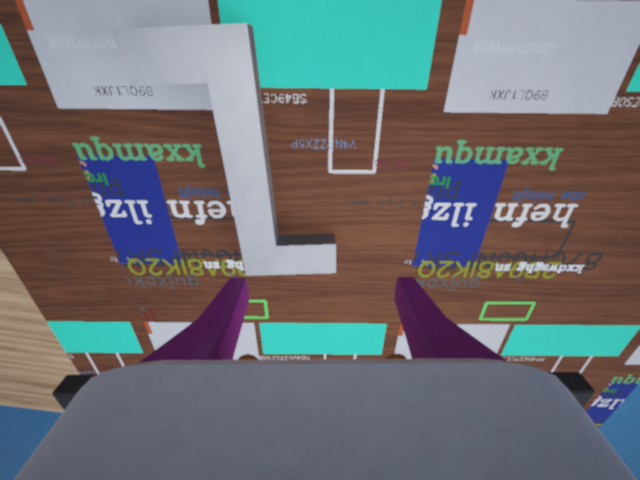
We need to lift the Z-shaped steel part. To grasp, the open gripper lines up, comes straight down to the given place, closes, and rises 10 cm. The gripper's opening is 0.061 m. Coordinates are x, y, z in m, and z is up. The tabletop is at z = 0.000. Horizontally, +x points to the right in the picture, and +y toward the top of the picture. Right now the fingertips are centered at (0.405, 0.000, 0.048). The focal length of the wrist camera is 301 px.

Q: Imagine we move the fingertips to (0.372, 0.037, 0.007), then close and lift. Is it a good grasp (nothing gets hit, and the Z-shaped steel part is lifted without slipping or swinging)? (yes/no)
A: yes

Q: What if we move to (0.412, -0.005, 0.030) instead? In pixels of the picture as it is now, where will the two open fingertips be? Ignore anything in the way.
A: (270, 272) and (398, 271)

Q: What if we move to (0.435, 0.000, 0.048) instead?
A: (319, 288) and (466, 287)

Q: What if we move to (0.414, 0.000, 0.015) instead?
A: (277, 246) and (397, 245)

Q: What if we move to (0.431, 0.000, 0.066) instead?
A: (309, 321) and (478, 320)
